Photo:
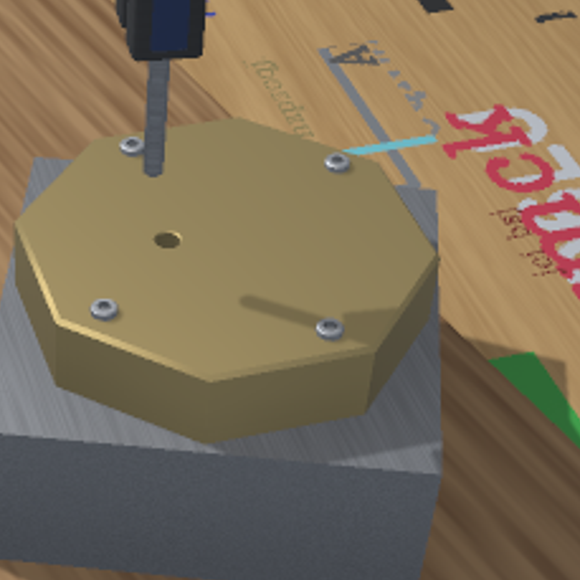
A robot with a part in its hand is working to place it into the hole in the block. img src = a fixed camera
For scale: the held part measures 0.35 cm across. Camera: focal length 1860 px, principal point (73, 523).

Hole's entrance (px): (167, 239)
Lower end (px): (152, 172)
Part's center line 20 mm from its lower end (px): (159, 68)
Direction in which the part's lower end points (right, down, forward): [-0.02, 0.72, 0.69]
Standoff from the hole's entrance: 20.6 mm
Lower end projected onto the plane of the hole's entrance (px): (148, 267)

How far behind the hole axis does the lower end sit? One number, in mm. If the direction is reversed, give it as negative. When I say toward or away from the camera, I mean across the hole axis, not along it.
-8.4

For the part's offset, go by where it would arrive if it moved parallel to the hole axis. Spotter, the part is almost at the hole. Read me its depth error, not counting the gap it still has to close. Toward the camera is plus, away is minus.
+8.4 mm

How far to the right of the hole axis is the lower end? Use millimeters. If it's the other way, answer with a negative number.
-3.3

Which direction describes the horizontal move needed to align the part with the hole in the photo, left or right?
Right
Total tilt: 3°
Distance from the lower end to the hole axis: 9.0 mm
